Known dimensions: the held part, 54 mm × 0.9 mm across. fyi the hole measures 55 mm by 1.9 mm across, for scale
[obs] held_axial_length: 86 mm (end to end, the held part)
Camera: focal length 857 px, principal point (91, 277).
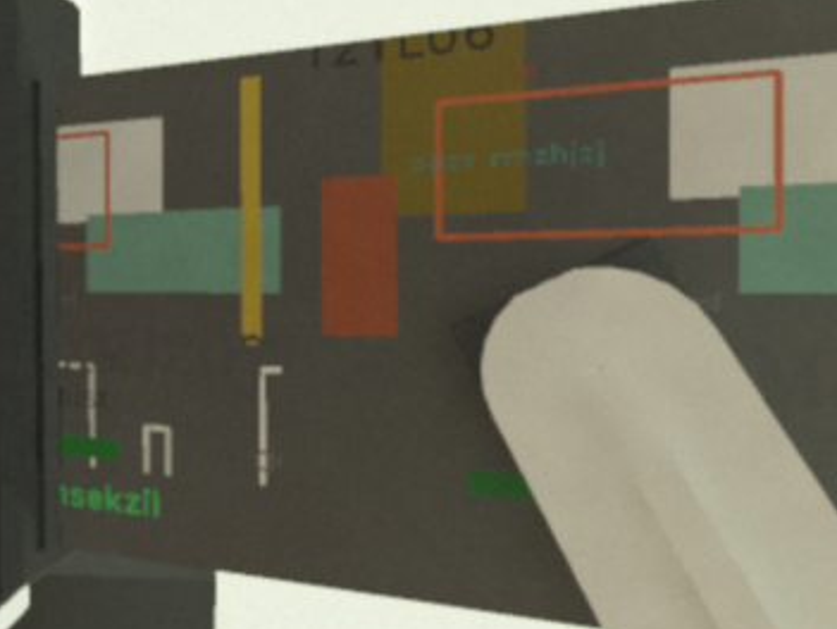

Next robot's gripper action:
It's lined up and straight, so push it straight in.

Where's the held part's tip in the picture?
(59, 312)

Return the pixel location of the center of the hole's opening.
(38, 315)

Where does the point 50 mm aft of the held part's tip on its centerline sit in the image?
(551, 319)

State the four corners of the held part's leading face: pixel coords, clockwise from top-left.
(56, 90), (59, 91), (63, 533), (59, 535)

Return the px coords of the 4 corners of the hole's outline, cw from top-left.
(31, 81), (40, 84), (45, 545), (37, 549)

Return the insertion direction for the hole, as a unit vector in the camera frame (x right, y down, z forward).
[-0.90, 0.01, 0.44]

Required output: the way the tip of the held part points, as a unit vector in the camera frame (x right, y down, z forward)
[-0.90, 0.01, 0.44]

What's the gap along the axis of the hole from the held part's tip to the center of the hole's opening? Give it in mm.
2.7 mm

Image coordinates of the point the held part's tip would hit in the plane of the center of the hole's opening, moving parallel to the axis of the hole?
(39, 312)

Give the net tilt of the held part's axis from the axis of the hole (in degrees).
0°
